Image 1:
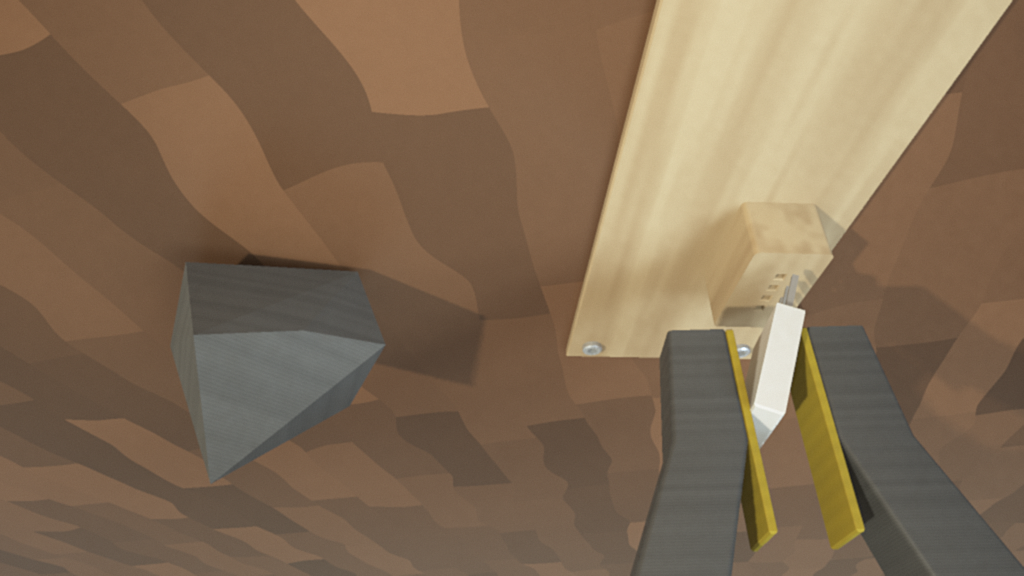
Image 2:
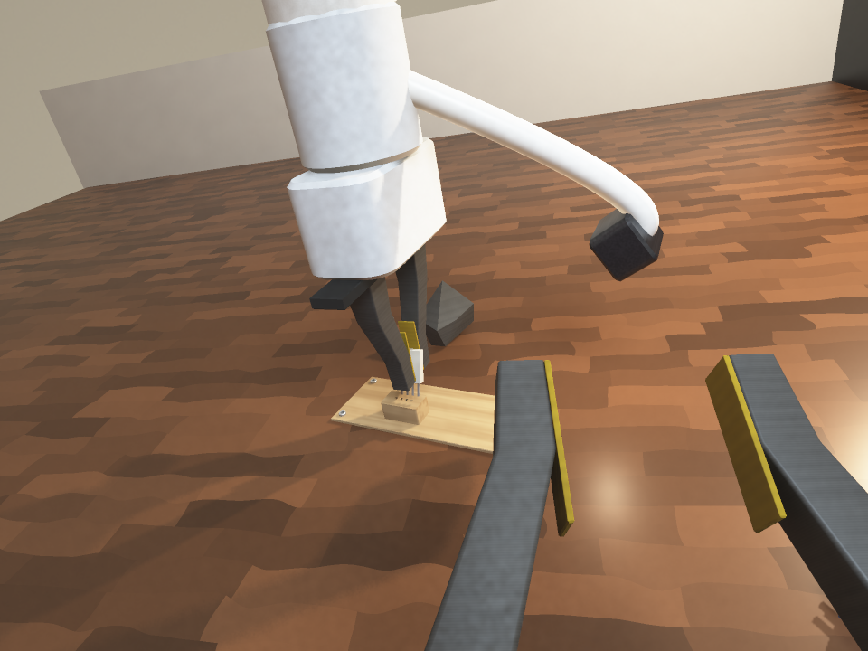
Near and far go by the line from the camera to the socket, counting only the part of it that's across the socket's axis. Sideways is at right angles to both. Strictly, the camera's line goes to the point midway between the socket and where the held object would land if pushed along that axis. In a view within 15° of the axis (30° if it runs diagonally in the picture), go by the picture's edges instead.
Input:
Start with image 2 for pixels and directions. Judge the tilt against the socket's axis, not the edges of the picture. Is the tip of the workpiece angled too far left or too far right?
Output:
Too far left
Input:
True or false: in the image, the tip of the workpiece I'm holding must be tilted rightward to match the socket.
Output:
True
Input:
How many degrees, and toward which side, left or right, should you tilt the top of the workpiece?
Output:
12.0 degrees, left
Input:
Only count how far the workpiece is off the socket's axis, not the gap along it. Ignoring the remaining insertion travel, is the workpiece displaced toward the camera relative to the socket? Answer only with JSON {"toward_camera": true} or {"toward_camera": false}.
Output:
{"toward_camera": true}
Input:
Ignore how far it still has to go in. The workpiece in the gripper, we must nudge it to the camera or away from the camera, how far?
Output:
Away from the camera, 3.4 mm.
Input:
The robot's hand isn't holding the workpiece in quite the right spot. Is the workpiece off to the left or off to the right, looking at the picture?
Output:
It's off to the right.
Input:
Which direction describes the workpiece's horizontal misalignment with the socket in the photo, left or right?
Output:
Right
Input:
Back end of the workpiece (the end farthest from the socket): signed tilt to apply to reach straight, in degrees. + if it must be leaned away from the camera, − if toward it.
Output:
-19.3°
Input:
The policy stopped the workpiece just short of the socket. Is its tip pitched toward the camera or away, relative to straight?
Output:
Its tip is pitched toward the camera.
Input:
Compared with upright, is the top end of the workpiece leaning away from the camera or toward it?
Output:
away
